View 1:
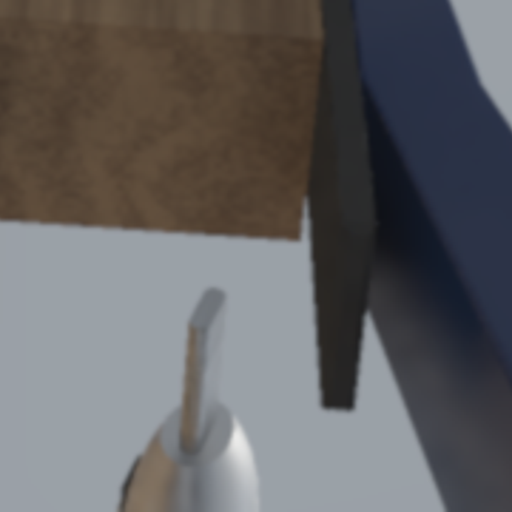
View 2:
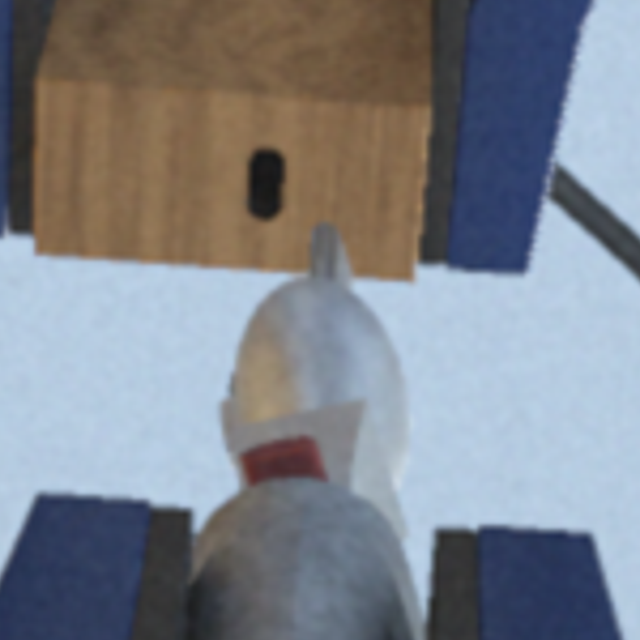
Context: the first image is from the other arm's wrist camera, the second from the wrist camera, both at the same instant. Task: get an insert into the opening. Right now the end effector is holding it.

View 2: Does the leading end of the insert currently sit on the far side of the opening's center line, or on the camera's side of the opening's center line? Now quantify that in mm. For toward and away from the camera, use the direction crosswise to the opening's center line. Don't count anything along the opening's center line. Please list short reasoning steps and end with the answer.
View 2: tip at [332, 256], opening at [265, 184]
View 1: tip at [207, 307], opening at [153, 168]
Let g be the gap along the axis, d the offset away from view 2's camera, and s the offset to the right in view 2
s ≈ 4.4 mm
In view 2 it looks 3.8 mm out along the axis: 0.51 g + 0.86 d - 0.02 s = 3.8
In view 1 it looks 8.8 mm out along the axis: 0.77 g - 0.64 d - 0.03 s = 8.8
Solving: g = 10.3 mm, d = -1.6 mm
So: camera's side, 1.6 mm
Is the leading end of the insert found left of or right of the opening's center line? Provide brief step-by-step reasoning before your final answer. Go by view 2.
Tip at [332, 256], opening at [265, 184]
Gap along the axis ≈ 10.3 mm
Pushed straight in, it lands at [338, 168]
Its miss has a component of 70.9 px right
Scale that way ≈ 16.01 px/mm
Offset = 70.9 / 16.01 = 4.4 mm
So: right
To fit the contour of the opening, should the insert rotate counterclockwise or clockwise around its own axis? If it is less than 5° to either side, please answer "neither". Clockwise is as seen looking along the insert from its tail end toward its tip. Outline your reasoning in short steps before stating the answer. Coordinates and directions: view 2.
Across its tip, its midline runs from [318, 259] to [346, 252]
Matched to the opening, that would run from [318, 255] to [346, 257]
So it's rolled about 19° counterclockwise
So: clockwise
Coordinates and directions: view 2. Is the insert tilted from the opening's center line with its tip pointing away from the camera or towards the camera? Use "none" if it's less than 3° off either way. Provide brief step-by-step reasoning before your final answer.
Tip at [332, 256]
30 mm back along its center line: [313, 524]
If it were straight, that would be at [311, 570]
The difference has a component of 44.5 px towards the camera
At about 16.14 px/mm, that's 44.5 / 16.14 = 2.8 mm
Its tail end leans asin(2.8 / 30) = 5° that way, so its tip points away from the camera
So: away
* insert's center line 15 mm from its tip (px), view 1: [193, 486]
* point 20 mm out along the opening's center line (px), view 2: [246, 362]
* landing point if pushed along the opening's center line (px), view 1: [218, 187]
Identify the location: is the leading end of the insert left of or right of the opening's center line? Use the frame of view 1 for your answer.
right
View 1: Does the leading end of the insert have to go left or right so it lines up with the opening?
left
